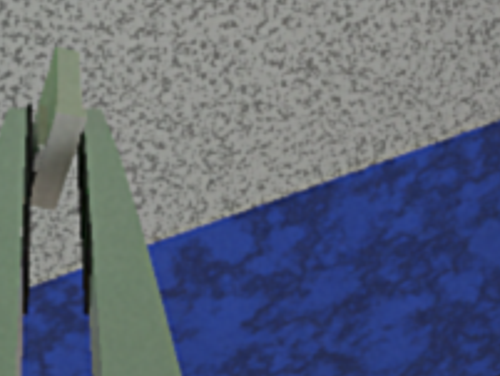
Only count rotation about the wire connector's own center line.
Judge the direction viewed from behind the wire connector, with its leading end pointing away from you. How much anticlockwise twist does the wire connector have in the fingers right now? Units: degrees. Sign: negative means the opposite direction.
-14
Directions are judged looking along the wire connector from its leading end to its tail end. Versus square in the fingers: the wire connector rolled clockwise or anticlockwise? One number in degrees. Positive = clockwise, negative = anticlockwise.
-14
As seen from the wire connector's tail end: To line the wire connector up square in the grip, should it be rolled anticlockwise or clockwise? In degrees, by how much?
Anticlockwise, 14 degrees
